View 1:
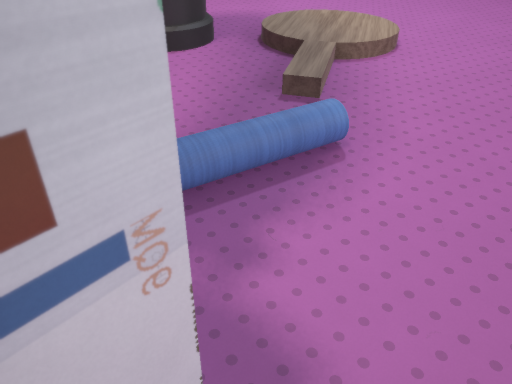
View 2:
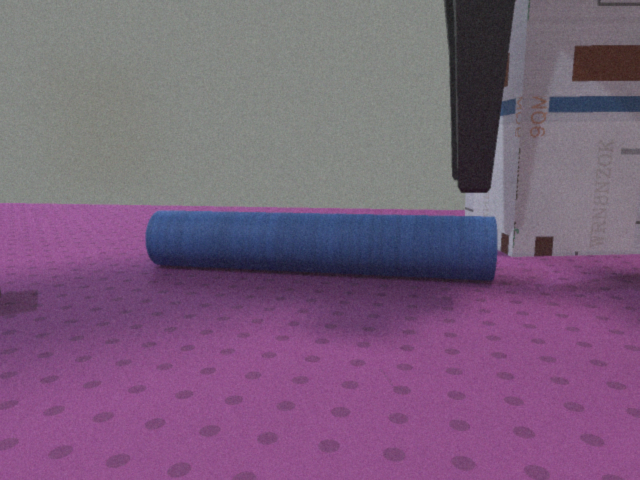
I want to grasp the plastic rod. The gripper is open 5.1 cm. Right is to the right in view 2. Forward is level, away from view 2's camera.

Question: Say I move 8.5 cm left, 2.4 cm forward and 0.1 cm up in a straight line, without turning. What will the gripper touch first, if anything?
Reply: Nothing
